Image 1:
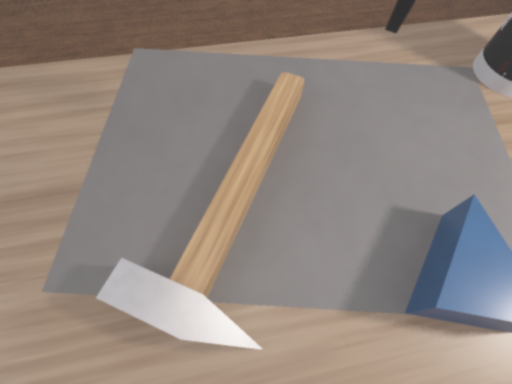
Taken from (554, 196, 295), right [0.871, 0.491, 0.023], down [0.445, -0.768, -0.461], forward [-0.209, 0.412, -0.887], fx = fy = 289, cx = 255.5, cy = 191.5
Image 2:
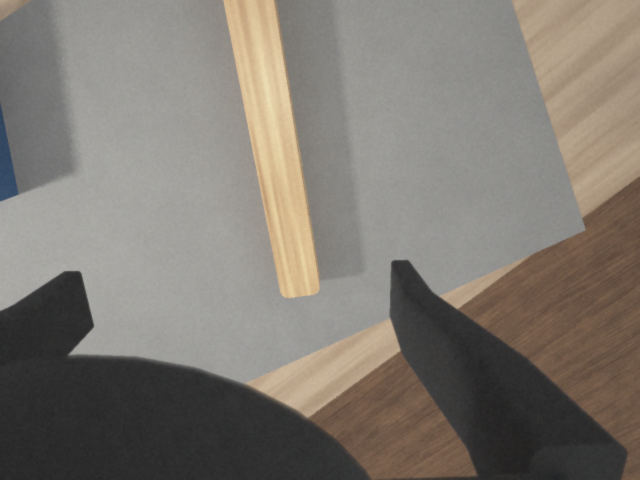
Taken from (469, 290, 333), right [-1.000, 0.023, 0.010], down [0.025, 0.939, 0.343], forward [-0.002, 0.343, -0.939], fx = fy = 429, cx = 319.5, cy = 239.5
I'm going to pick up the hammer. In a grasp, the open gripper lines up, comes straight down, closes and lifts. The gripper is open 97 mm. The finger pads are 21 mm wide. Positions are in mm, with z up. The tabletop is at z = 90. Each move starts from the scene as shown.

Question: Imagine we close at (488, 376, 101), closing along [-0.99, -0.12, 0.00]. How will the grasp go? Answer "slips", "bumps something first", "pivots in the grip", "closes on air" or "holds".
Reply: pivots in the grip

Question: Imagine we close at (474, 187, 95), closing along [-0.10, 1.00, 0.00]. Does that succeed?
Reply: Yes.

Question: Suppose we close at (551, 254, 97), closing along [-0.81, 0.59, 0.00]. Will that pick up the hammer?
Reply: No.

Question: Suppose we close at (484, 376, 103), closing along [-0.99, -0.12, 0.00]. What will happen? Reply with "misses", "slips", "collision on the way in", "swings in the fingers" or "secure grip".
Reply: swings in the fingers

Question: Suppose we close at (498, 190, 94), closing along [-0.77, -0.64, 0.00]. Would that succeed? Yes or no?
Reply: Yes
